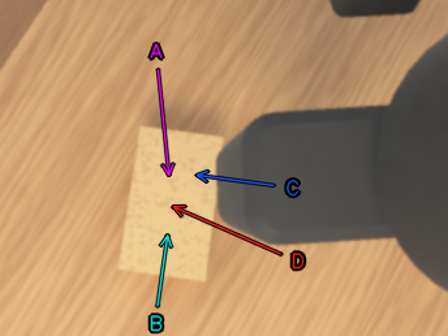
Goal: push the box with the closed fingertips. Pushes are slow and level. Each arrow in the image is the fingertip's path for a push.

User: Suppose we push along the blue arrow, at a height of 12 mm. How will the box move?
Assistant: It slides, and turns counterclockwise by about 15° (seen from above).
